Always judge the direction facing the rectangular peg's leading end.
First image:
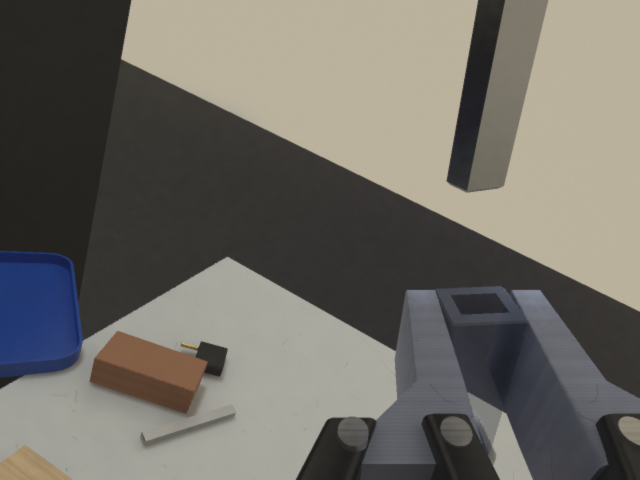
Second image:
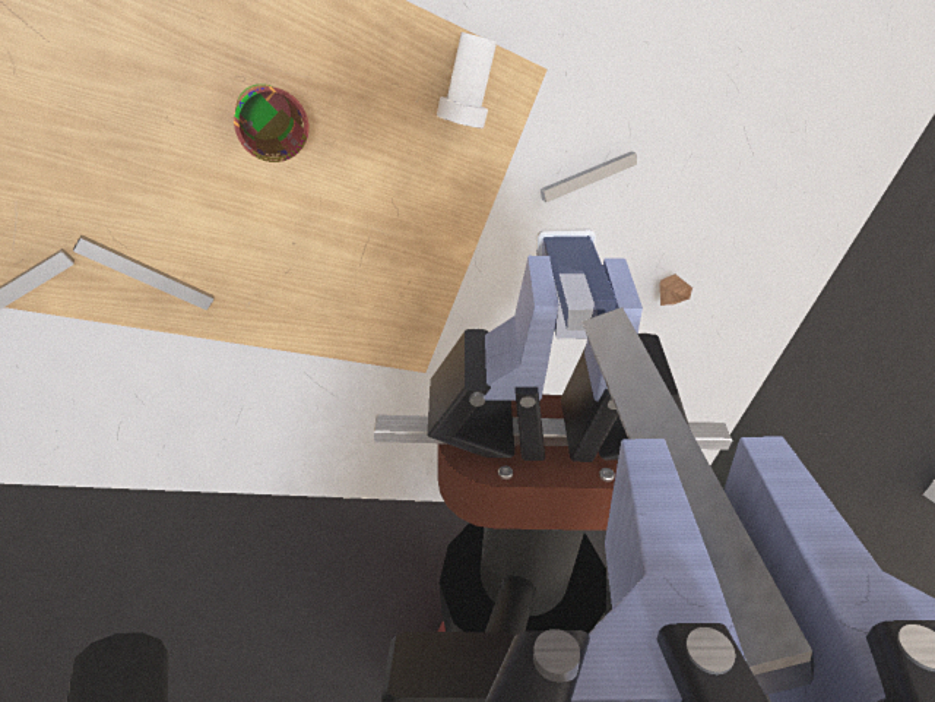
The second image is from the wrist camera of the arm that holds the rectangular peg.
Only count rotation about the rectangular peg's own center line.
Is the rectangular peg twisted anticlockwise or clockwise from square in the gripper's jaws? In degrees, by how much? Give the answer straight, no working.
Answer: clockwise, 20°
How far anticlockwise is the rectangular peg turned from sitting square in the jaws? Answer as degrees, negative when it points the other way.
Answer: -20
